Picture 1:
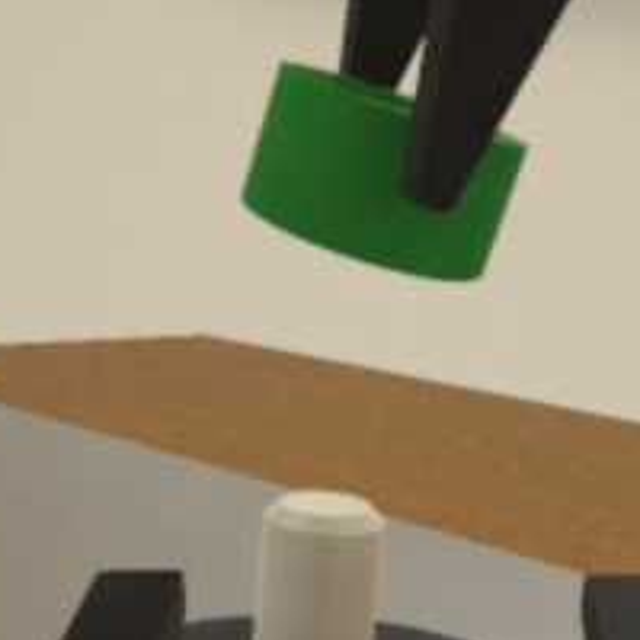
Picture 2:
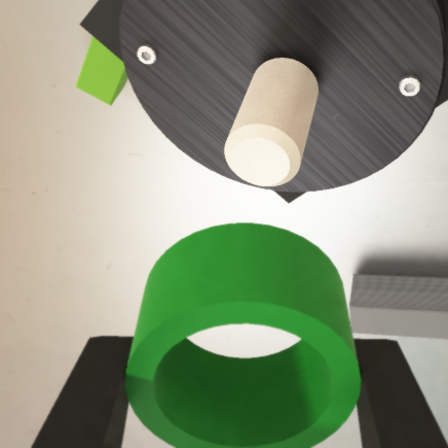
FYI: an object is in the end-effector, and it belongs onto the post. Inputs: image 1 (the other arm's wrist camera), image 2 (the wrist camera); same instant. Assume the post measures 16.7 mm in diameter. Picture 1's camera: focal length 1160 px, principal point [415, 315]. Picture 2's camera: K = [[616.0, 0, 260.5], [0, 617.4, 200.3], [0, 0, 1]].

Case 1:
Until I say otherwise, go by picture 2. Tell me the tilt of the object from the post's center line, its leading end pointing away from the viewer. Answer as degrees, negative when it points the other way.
12

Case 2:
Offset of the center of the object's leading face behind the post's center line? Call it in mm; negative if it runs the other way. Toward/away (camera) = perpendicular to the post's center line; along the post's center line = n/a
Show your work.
Picture 2: leading end at [244, 303], post at [260, 162]
Picture 1: leading end at [362, 235], post at [326, 503]
Let g be the gap along the axis, d the offset away from picture 2's camera, and s the offset to the right in picture 2
s ≈ 5.0 mm
In picture 2 it looks 23.1 mm out along the axis: 0.64 g + 0.77 d - 0.02 s = 23.1
In picture 1 it looks 35.0 mm out along the axis: 0.97 g - 0.01 d - 0.26 s = 35.0
Solving: g = 37.4 mm, d = -1.0 mm
=> -1.0

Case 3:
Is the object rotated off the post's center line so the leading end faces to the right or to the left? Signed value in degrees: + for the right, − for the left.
-10

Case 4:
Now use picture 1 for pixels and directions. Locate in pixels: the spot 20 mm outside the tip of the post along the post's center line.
[339, 361]

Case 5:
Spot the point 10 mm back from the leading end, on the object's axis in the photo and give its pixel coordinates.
[386, 163]

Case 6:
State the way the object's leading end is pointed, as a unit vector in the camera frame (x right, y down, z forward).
[-0.32, 0.92, 0.23]

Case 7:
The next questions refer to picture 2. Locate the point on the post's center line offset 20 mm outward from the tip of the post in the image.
[238, 227]

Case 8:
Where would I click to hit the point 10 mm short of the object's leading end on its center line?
[244, 348]

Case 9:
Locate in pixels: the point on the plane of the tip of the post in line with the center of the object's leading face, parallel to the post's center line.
[284, 165]

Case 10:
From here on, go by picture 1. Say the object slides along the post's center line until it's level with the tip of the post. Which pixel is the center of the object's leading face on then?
[336, 513]

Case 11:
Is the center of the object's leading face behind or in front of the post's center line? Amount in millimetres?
4.9 mm in front

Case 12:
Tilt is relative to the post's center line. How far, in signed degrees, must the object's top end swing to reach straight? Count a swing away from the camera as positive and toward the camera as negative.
+9°
